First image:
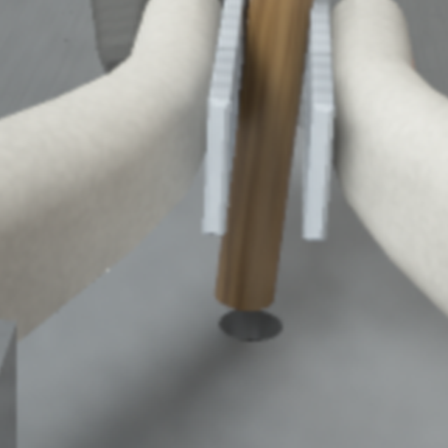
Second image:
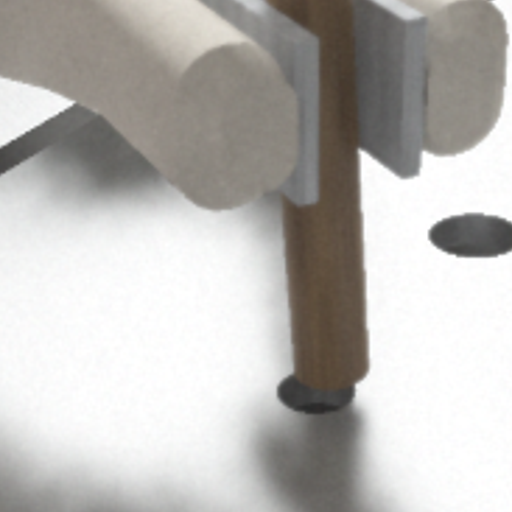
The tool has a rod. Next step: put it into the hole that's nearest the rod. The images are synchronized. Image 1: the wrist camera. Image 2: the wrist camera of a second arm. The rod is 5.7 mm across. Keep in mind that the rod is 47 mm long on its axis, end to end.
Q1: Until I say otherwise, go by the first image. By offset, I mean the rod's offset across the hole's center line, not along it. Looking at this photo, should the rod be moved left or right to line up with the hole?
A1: It should be moved right.
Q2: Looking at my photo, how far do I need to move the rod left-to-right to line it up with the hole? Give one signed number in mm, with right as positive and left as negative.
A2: +0.9 mm
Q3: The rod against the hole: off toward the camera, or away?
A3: away
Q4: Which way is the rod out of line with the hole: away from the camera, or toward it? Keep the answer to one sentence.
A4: It is out of line away from the camera.
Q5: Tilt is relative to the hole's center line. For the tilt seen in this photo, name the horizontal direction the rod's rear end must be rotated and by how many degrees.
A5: Left, 2°
